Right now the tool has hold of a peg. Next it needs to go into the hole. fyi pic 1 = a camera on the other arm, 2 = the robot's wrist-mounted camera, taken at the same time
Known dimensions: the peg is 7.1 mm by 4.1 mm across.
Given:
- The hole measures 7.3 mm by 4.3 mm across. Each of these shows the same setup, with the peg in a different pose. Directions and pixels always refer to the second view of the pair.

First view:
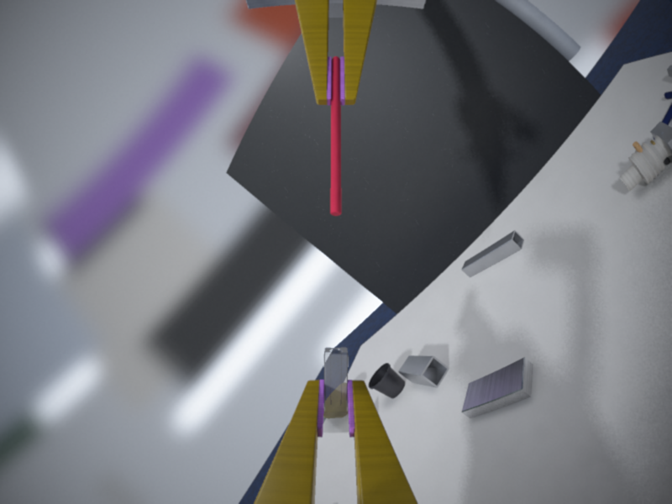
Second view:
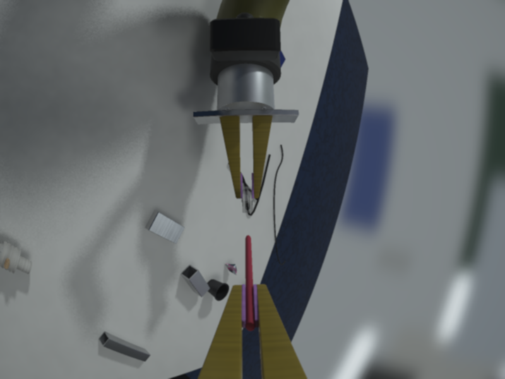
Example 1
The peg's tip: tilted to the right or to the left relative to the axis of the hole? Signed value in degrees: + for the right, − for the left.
0
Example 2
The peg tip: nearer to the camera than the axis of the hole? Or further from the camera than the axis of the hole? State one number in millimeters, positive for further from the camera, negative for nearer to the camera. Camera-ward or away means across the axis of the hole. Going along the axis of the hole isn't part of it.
0
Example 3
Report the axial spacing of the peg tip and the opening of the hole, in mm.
53 mm

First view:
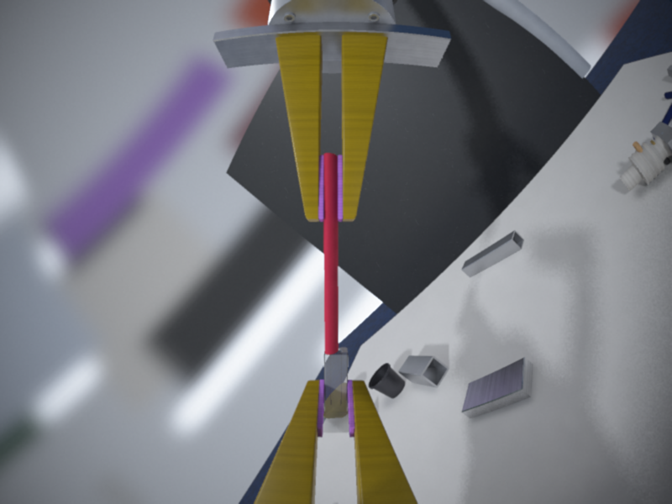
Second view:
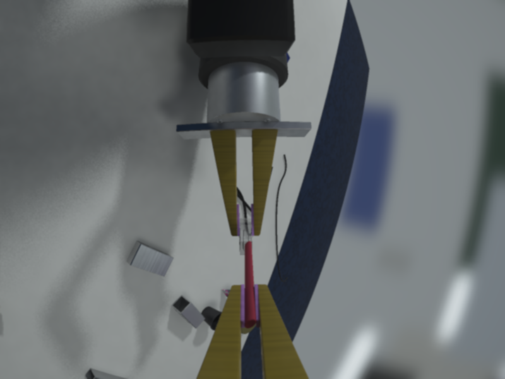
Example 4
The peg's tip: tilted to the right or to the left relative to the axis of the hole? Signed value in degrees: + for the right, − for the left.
0
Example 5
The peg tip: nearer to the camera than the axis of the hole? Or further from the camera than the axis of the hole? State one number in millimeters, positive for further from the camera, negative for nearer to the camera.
-3
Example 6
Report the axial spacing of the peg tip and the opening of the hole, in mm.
0 mm

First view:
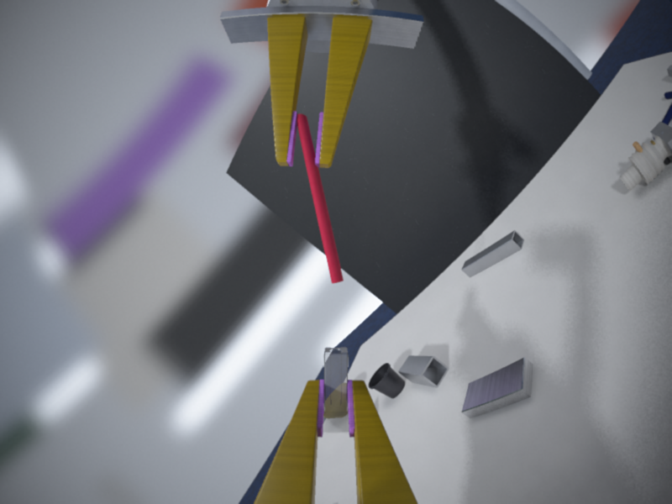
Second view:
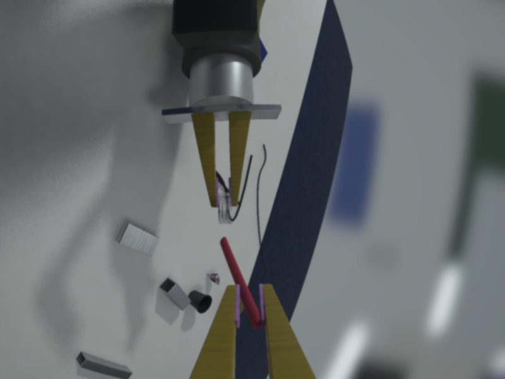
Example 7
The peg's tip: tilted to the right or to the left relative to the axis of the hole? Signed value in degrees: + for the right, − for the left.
-13
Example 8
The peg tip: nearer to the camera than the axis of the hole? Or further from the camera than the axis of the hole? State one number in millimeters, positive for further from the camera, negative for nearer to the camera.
+5
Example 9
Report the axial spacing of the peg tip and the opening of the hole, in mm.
26 mm

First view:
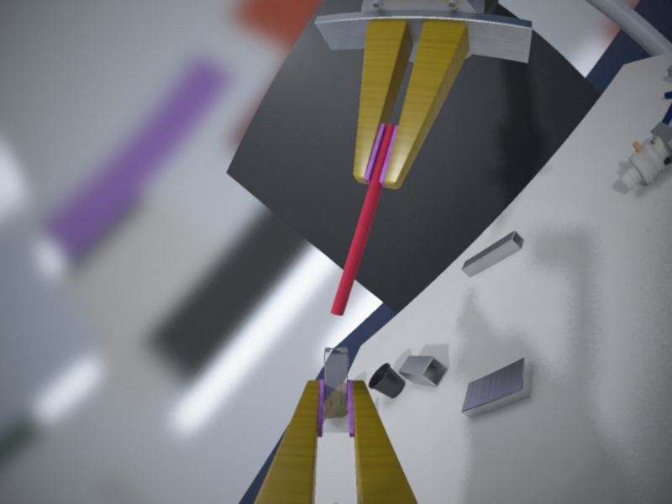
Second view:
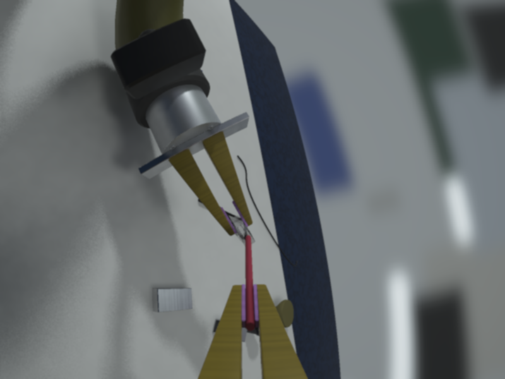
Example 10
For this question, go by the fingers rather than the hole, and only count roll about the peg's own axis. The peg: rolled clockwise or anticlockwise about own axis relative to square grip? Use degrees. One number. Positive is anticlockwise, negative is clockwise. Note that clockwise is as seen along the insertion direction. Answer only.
-3
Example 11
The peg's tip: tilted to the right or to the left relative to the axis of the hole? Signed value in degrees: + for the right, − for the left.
+16
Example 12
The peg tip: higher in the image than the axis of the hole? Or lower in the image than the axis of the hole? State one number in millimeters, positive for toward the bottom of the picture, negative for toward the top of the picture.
-8
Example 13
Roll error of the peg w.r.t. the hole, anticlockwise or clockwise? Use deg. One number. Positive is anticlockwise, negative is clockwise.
-26
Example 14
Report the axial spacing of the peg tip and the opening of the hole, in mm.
16 mm
